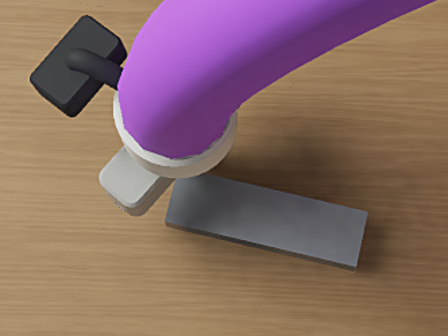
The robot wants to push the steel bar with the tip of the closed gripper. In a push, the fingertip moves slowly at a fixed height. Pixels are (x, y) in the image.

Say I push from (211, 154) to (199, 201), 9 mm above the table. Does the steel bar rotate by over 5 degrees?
Yes
